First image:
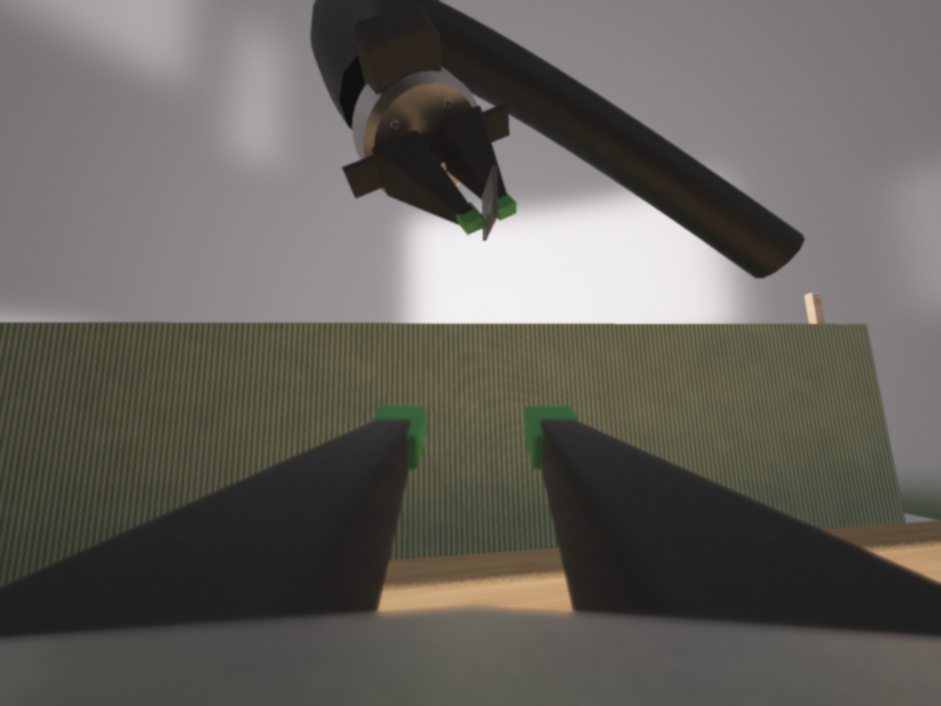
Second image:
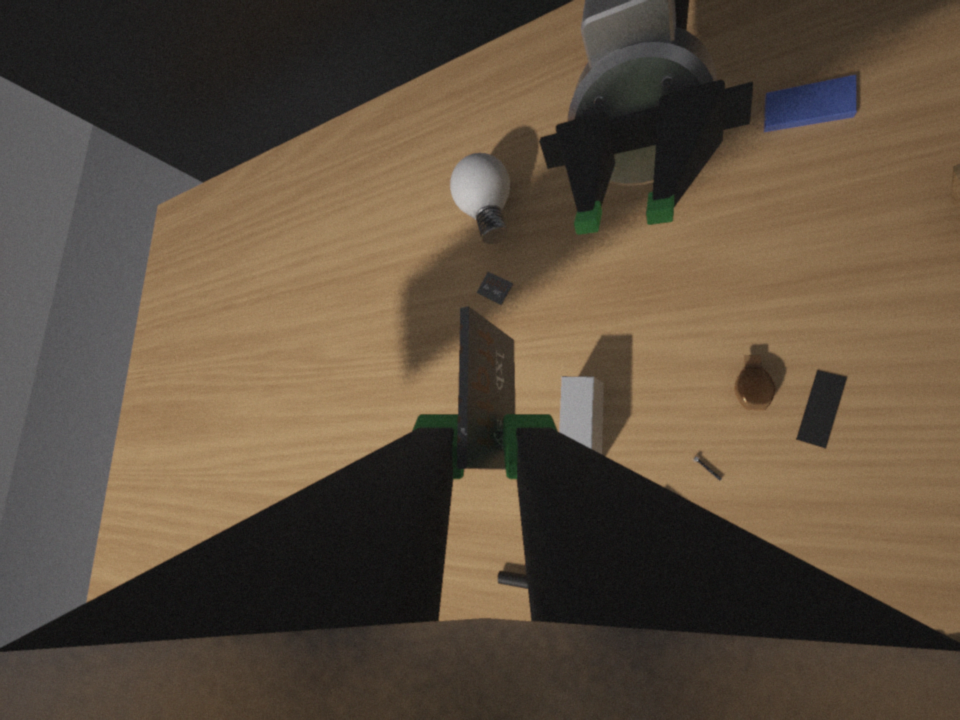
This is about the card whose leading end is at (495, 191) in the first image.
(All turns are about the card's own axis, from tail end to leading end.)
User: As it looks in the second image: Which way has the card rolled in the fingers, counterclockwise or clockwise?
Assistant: Counterclockwise
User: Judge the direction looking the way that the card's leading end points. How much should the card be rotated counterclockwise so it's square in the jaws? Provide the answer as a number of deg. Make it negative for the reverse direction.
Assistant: -27
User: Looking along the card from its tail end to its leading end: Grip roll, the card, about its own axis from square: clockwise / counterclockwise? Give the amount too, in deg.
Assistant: Counterclockwise, 27 degrees
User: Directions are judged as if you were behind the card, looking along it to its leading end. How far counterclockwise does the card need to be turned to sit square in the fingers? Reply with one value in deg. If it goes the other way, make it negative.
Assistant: -27
